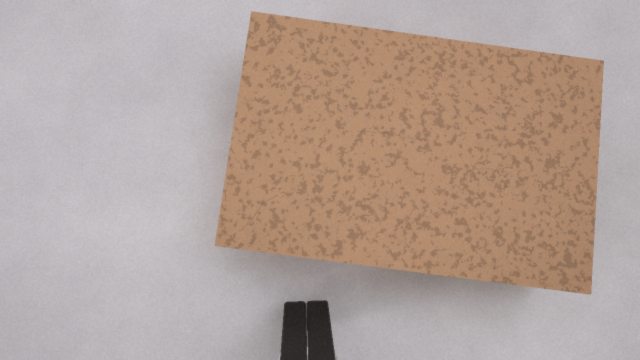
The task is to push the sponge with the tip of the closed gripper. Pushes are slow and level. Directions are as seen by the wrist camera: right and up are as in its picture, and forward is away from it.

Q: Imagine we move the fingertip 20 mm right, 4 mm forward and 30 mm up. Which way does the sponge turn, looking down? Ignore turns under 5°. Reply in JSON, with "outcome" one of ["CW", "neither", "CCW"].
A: {"outcome": "neither"}
